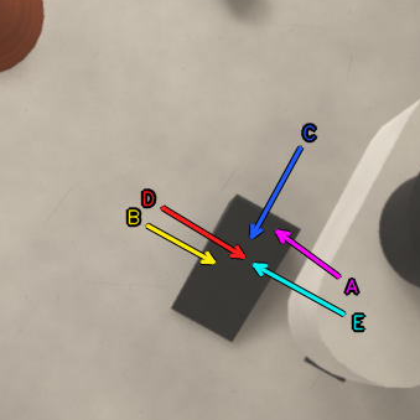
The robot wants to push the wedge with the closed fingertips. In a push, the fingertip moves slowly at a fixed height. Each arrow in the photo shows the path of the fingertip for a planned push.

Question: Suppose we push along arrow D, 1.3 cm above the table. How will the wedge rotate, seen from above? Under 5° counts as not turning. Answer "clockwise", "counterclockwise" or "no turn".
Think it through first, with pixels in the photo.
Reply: The push goes from (163, 208) to (242, 256).
In the photo, it goes mostly right.
The center of mass is at (241, 255).
The push's line passes through the center of mass.
Pushing right, through the center of mass, slides it with almost no turn.
Answer: no turn
